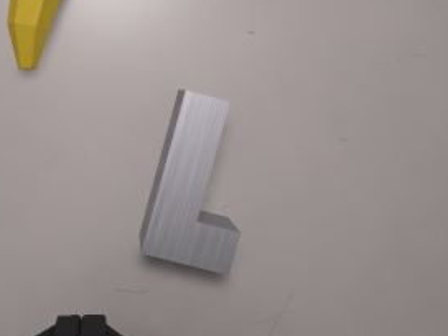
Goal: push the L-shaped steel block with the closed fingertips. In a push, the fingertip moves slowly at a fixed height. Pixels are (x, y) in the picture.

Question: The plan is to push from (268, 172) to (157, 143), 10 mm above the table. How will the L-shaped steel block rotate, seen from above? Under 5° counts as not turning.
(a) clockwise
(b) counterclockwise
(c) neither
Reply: b
